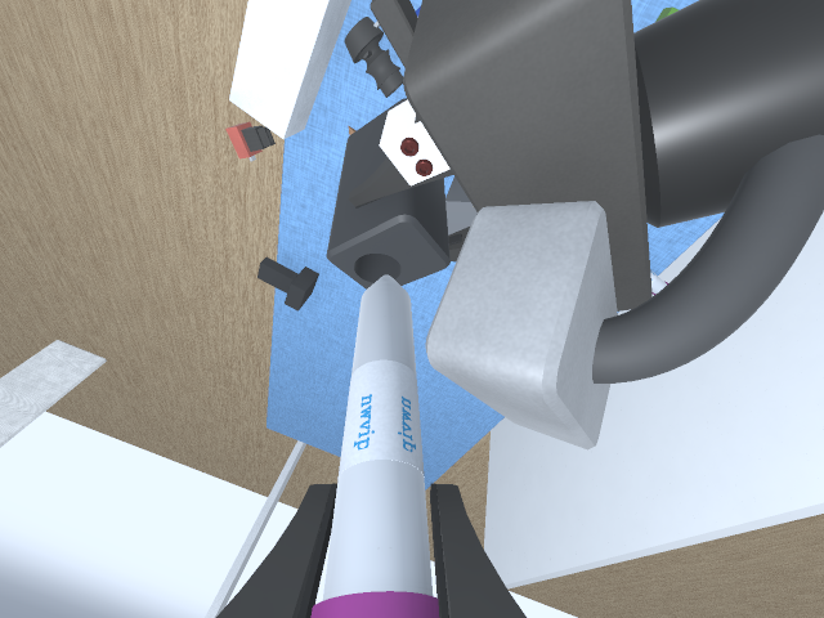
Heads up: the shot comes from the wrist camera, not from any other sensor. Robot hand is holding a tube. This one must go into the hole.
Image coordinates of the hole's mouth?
(377,269)
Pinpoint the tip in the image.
(386,279)
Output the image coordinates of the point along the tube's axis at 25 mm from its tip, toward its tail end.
(385,320)
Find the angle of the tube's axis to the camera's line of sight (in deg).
32
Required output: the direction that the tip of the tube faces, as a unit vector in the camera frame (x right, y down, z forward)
[-0.05, -0.60, 0.80]
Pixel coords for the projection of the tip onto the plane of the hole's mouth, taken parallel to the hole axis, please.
(387,263)
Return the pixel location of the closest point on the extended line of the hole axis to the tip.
(376,285)
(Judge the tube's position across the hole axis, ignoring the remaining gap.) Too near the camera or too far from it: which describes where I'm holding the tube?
Too near the camera.
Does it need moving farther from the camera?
Yes.
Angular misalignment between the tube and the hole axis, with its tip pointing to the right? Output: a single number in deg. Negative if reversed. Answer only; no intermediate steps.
0
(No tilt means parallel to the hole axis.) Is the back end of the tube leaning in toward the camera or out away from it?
toward
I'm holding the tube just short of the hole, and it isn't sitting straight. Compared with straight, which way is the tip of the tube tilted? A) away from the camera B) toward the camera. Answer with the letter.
A
